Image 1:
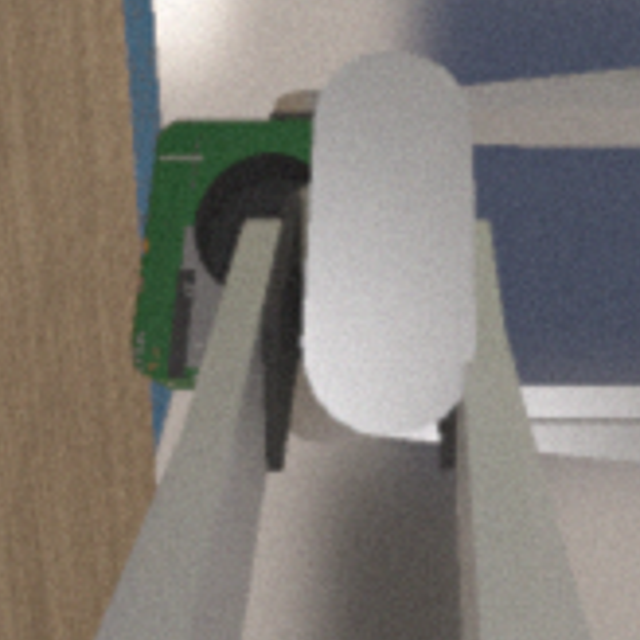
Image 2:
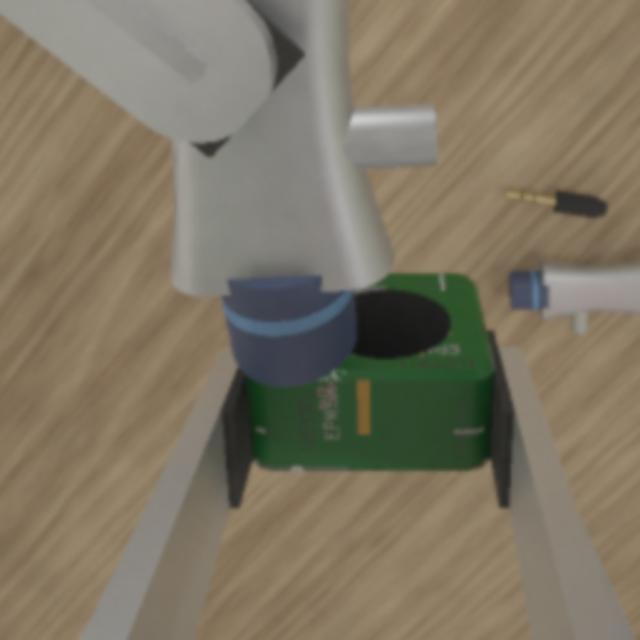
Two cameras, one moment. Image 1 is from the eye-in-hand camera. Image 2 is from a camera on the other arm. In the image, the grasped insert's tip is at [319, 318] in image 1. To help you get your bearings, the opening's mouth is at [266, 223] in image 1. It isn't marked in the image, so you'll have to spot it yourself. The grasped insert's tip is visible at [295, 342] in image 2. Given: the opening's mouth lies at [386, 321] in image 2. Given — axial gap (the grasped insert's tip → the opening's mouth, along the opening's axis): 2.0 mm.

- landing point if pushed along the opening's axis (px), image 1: [320, 320]
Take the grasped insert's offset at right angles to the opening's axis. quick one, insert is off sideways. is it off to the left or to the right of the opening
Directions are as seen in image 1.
to the right
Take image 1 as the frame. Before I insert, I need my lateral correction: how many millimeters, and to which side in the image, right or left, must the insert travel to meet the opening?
10.8 mm, left
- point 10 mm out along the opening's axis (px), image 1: [260, 209]
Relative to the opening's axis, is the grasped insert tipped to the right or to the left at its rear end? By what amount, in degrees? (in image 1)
9° right
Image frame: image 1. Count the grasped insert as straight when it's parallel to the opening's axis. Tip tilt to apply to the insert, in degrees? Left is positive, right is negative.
-9°
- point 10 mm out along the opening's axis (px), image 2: [386, 276]
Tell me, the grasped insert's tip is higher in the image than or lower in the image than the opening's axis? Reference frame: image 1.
lower
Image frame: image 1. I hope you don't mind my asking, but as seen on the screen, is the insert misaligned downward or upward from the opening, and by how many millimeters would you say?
Downward, 16.6 mm
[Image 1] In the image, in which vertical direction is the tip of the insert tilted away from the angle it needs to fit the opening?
Up
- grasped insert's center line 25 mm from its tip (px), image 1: [334, 299]
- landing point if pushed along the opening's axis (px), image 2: [296, 351]
